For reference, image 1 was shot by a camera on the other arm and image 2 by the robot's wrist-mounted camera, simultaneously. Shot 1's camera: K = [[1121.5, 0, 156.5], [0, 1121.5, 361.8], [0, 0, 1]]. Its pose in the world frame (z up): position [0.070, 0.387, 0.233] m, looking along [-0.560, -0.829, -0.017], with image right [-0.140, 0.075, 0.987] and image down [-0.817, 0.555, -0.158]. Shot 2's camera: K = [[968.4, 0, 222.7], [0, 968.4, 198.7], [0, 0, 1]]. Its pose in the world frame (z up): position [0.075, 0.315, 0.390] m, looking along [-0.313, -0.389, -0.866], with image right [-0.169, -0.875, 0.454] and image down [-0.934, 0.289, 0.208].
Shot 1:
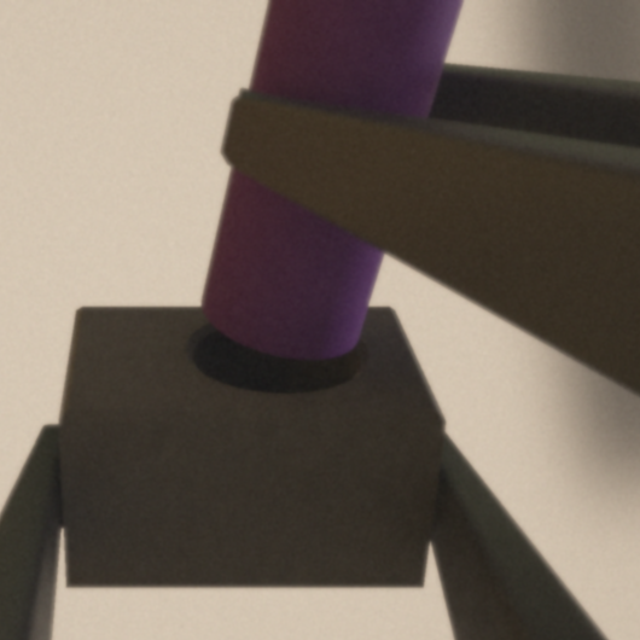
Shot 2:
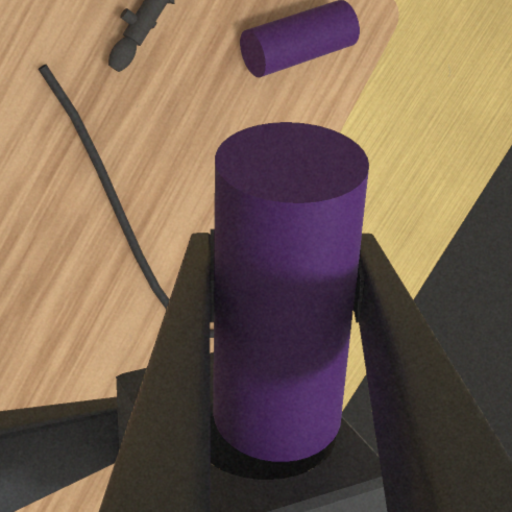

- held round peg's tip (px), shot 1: [279, 316]
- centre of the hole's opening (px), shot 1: [276, 350]
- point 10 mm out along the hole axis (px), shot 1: [279, 286]
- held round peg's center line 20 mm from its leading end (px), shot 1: [313, 190]
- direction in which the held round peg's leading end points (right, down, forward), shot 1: [-0.18, 0.84, 0.51]
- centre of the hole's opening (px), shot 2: [263, 432]
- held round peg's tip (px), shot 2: [277, 411]
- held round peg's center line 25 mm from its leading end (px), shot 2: [283, 306]
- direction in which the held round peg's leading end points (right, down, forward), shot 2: [-0.01, 0.83, 0.56]
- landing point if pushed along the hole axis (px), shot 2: [276, 430]
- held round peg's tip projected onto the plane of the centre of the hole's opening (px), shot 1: [278, 342]
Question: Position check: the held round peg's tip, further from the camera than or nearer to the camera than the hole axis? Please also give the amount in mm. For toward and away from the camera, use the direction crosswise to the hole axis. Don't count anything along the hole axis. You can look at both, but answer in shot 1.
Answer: 2.5 mm further
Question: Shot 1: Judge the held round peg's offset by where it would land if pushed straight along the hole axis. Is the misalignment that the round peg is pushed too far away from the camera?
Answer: Yes
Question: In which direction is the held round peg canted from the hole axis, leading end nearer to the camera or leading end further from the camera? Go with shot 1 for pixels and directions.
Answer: further
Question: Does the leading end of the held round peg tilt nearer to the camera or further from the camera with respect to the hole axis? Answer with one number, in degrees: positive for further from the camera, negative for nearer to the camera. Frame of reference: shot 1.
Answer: 3
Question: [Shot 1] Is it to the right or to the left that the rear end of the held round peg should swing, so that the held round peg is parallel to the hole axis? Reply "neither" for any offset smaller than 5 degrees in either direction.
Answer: left
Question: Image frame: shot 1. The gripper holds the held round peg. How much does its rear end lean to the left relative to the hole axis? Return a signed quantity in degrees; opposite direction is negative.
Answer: -11
